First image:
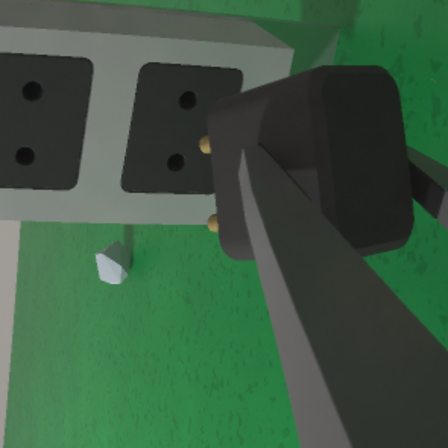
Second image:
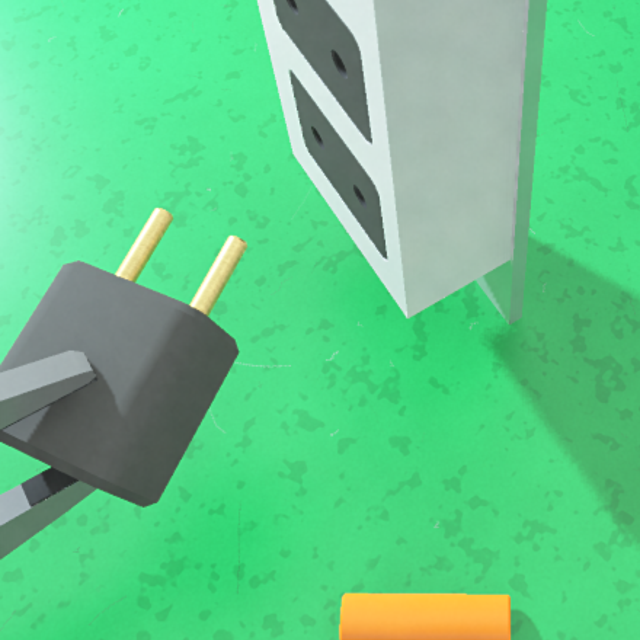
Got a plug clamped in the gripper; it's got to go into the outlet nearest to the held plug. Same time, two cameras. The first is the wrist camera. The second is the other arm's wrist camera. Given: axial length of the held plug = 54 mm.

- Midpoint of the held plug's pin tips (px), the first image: [209, 183]
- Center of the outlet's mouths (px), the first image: [182, 131]
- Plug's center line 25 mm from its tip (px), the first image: [274, 174]
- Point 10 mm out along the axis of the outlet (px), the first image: [194, 146]
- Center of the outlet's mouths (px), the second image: [338, 166]
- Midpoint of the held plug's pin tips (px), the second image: [201, 225]
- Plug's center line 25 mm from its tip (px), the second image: [139, 332]
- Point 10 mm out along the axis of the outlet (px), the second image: [298, 187]
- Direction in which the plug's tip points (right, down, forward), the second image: [0.40, -0.84, 0.36]
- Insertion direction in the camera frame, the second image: [0.83, -0.45, 0.34]
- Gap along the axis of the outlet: 32.1 mm
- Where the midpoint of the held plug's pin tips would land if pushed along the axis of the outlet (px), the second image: [336, 157]
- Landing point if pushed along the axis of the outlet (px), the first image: [171, 131]
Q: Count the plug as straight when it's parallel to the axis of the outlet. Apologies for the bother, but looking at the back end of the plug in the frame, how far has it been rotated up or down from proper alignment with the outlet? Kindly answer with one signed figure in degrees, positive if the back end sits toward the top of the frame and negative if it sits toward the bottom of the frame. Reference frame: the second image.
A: -33°
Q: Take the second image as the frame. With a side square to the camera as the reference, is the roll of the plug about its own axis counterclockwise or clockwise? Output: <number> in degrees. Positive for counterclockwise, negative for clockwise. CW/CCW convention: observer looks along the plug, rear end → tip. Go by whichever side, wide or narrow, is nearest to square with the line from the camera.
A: +33
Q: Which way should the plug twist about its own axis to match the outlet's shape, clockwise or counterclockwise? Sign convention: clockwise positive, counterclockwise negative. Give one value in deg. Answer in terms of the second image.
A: +4
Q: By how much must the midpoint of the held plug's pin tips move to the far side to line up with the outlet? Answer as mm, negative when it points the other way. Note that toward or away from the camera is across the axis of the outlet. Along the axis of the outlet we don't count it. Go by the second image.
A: +2.8
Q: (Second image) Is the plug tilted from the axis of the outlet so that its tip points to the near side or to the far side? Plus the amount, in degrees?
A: 9 deg to the far side
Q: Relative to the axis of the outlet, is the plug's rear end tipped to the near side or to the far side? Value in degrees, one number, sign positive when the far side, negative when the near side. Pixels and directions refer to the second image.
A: -9
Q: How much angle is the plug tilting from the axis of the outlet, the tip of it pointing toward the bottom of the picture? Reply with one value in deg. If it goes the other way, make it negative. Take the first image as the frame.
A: +31
